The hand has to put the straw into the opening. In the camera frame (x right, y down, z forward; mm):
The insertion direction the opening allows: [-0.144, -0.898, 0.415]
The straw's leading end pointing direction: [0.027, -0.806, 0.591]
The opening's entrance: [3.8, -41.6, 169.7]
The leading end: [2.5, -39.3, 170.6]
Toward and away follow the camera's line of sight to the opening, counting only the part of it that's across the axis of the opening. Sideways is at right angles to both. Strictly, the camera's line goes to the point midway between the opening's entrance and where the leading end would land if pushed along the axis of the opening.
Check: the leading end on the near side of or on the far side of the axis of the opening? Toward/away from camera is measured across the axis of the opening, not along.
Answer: far side
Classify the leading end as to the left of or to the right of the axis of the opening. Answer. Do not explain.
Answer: left
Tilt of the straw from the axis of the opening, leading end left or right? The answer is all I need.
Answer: right
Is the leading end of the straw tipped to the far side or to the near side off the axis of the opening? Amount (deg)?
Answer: far side, 13°
